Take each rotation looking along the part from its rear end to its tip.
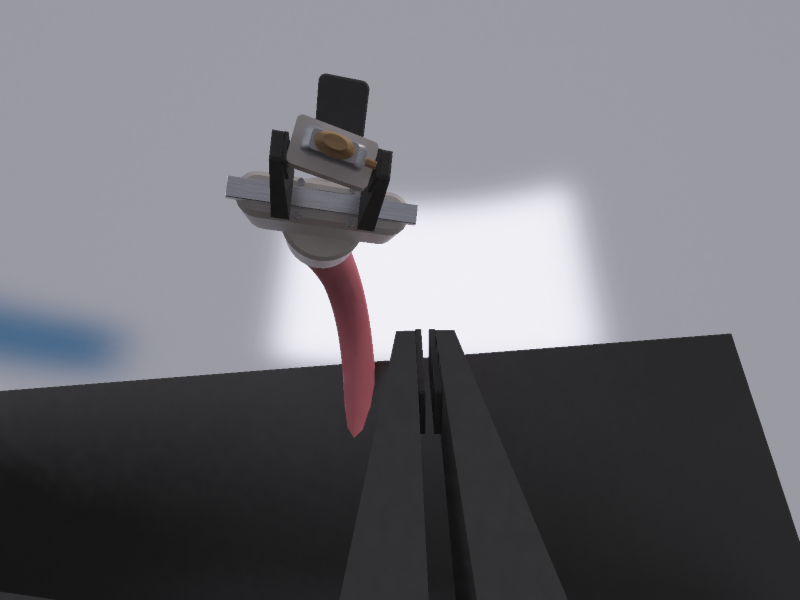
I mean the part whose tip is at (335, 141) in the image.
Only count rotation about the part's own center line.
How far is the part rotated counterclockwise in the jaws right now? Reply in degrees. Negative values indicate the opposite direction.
10.2

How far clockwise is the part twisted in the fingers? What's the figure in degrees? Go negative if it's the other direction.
-10.2
